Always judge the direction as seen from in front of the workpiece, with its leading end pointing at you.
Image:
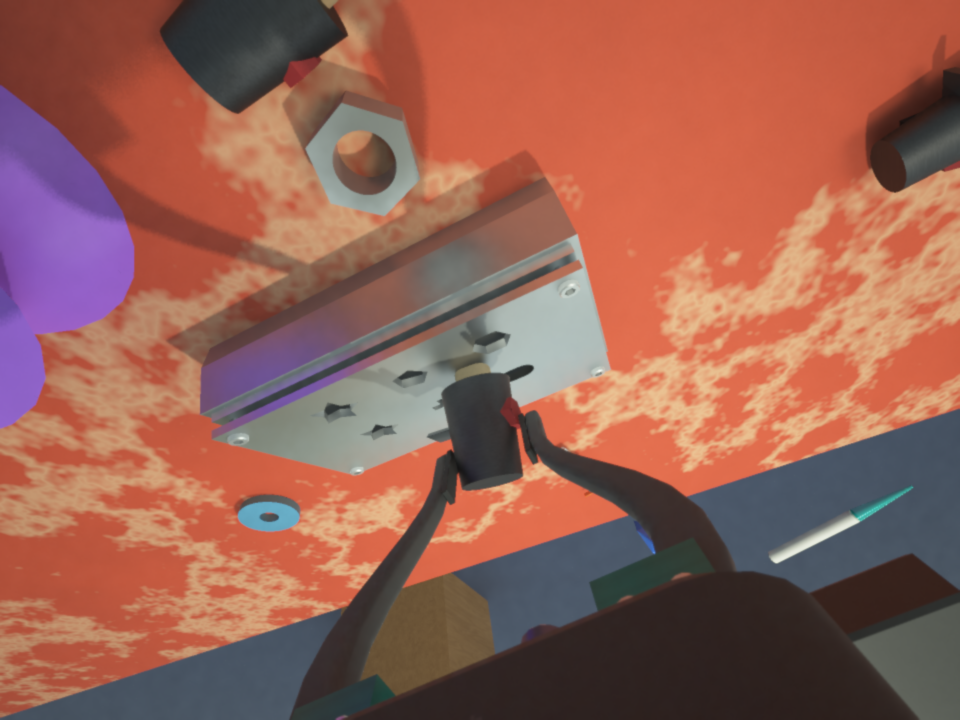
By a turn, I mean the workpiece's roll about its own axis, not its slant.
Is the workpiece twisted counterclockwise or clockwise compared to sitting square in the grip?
Clockwise
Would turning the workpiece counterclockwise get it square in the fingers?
Yes
